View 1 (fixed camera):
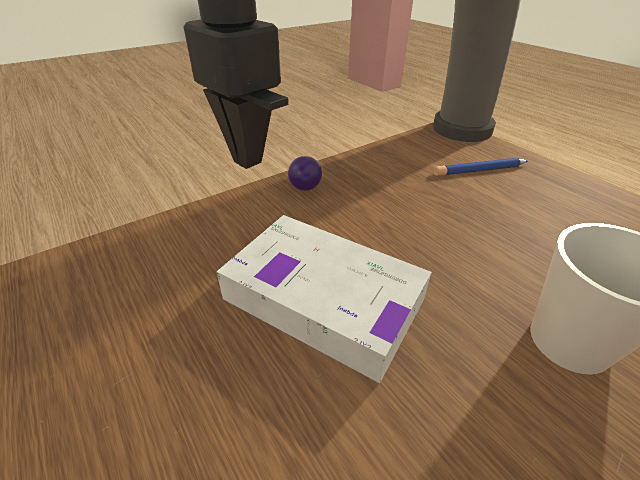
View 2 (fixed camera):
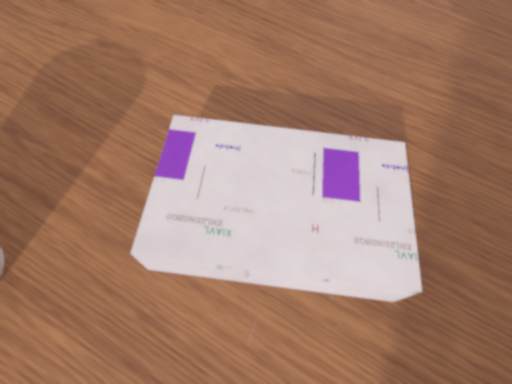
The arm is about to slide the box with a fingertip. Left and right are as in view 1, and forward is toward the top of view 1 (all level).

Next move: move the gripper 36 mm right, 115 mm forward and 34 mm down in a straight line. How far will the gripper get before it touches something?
All the way
